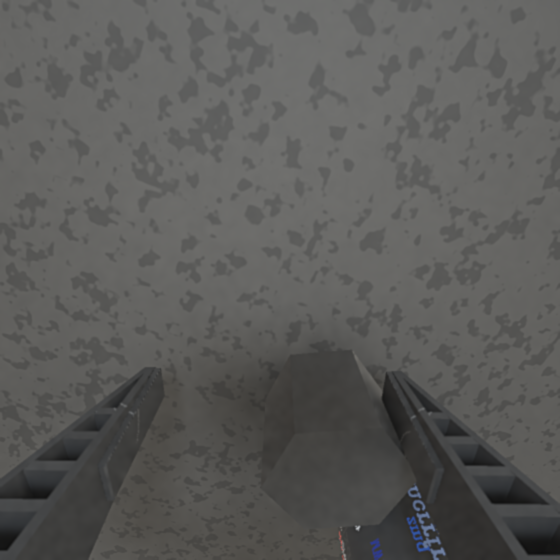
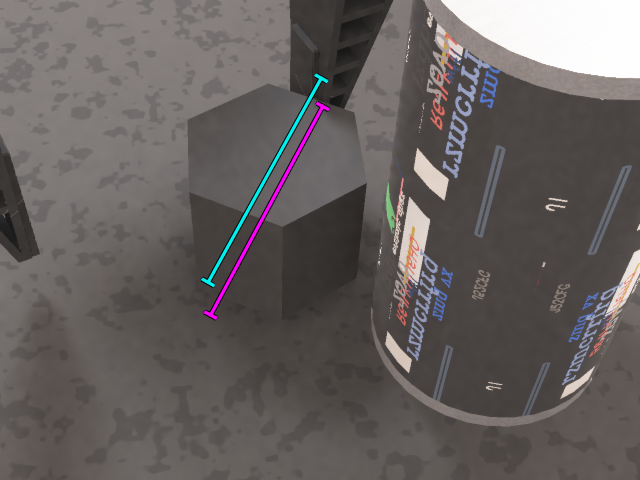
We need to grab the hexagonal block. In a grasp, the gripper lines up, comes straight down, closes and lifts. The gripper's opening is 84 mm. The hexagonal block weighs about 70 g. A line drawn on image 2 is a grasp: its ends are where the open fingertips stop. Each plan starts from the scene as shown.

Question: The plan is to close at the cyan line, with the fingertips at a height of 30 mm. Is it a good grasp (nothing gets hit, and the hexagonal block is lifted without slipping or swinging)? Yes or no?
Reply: Yes

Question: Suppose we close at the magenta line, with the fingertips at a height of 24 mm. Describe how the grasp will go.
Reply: It's held firmly, and lifts cleanly.
